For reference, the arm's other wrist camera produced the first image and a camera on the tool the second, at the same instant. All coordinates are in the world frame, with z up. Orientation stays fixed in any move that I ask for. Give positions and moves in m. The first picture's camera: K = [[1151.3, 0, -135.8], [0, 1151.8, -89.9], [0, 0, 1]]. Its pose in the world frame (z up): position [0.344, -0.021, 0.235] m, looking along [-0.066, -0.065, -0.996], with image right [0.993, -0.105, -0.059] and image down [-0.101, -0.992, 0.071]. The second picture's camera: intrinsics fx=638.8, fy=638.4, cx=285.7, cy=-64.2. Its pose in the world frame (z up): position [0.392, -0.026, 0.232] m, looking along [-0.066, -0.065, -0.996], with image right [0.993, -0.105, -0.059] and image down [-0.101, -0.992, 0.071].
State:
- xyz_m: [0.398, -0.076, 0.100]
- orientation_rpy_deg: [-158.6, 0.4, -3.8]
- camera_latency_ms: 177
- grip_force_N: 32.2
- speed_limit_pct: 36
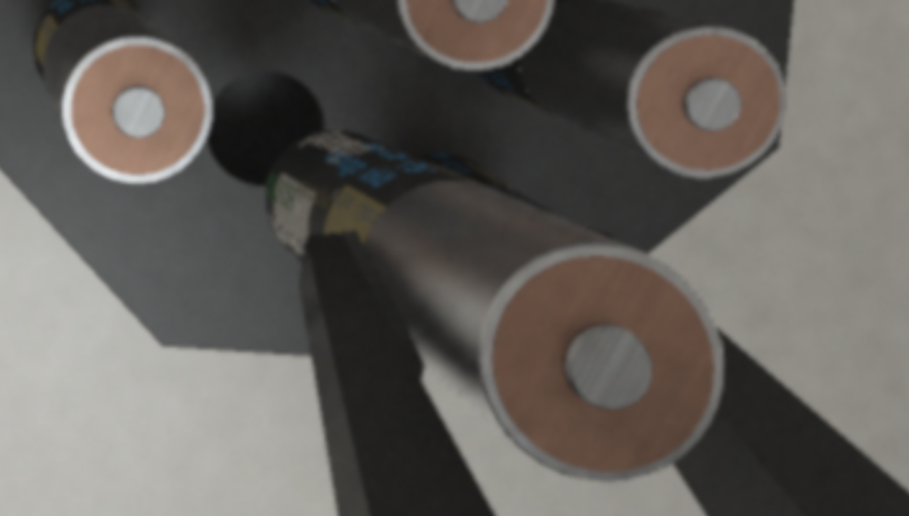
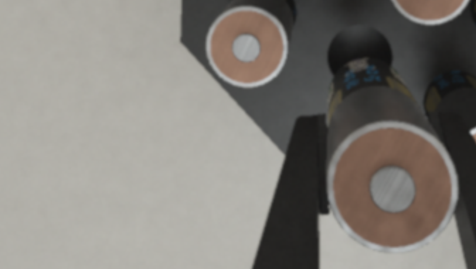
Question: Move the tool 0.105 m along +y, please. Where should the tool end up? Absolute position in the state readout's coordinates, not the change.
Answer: [0.398, 0.029, 0.100]
